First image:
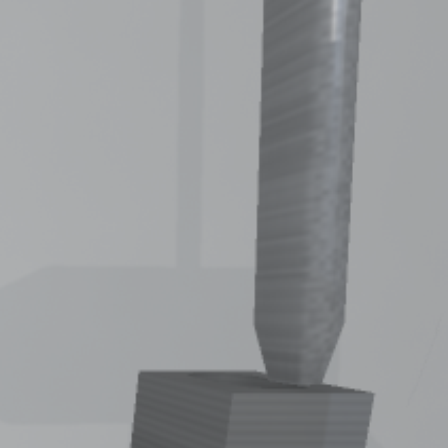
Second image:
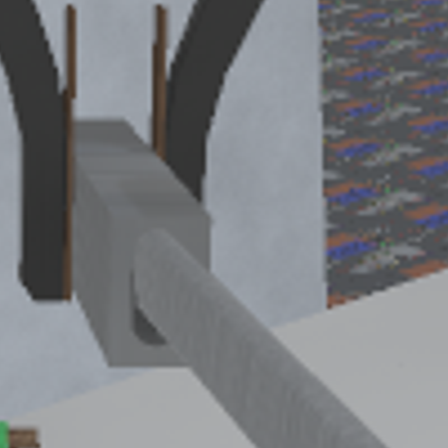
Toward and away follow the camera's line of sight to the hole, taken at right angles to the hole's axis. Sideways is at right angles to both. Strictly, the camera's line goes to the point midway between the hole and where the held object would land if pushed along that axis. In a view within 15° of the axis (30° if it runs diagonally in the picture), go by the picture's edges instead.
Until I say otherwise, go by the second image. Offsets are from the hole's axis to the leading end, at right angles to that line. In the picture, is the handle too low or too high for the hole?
It's too high in the picture.
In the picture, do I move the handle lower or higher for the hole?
Move it lower in the picture.
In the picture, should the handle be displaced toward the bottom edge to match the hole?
Yes
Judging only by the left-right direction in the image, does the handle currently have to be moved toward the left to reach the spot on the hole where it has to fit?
No
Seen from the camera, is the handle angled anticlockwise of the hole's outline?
No
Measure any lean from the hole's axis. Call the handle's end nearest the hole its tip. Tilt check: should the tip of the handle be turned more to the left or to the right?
right
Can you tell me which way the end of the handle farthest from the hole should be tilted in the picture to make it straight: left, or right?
Left
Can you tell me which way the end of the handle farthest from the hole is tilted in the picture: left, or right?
Right
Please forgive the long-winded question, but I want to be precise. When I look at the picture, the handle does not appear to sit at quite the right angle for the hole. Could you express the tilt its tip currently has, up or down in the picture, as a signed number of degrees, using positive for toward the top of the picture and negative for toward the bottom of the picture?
+2°
